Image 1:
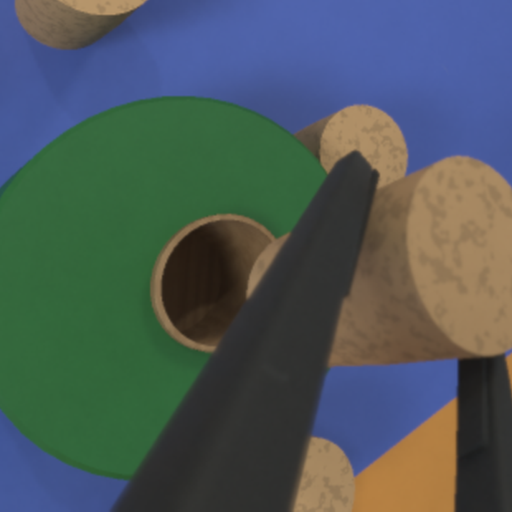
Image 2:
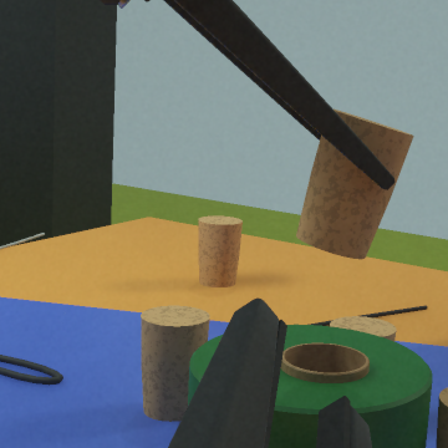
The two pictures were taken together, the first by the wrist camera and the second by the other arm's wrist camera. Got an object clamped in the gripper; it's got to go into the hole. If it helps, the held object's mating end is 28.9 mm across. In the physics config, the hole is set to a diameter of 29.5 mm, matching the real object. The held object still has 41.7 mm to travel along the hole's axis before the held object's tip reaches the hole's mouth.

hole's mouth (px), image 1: (225, 281)
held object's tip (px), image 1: (305, 297)
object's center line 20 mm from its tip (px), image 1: (373, 279)
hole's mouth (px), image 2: (325, 357)
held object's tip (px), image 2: (330, 246)
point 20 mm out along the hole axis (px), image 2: (329, 304)
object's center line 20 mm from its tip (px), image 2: (348, 191)
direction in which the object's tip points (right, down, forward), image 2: [-0.31, 0.94, 0.12]
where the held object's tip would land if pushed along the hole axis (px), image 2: (322, 360)
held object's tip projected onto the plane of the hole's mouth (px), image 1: (228, 294)
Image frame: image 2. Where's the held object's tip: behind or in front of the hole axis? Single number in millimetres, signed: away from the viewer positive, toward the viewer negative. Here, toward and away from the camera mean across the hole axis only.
-3
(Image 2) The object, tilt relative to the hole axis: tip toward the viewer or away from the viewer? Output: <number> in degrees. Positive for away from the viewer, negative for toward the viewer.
-3
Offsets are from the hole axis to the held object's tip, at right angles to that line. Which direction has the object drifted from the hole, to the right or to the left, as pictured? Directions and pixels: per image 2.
It has drifted to the left.
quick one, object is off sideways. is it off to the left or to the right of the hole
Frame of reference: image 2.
to the left
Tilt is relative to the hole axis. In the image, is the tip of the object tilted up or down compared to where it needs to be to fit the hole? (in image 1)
down
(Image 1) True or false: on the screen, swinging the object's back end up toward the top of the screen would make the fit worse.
True
